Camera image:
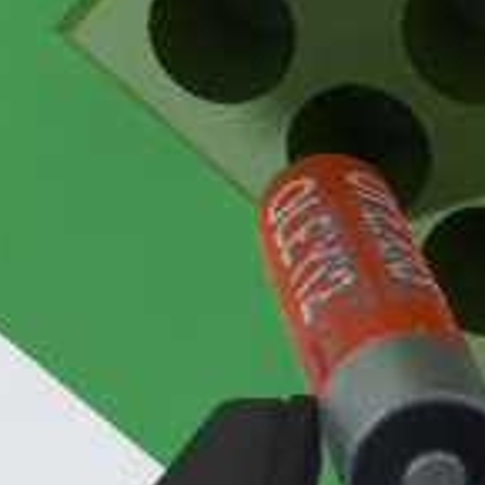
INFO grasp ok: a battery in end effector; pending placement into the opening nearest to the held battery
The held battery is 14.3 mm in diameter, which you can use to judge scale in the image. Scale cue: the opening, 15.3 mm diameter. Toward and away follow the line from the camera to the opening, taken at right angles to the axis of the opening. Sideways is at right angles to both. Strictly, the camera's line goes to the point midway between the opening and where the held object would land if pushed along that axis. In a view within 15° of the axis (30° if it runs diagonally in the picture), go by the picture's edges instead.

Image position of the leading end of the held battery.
[324, 218]

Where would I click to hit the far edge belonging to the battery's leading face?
[296, 279]

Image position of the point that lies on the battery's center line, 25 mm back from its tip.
[371, 331]

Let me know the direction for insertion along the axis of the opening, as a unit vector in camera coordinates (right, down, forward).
[0.11, -0.45, 0.89]

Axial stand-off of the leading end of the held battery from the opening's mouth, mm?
9 mm

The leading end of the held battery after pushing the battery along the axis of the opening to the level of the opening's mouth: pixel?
[341, 186]

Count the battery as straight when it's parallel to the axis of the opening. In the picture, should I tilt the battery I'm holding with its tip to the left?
No

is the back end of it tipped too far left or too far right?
right

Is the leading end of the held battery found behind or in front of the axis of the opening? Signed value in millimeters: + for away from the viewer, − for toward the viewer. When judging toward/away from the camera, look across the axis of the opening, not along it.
4

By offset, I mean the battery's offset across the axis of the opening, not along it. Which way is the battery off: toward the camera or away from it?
Away from the camera, 4 mm.

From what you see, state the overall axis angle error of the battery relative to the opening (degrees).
21
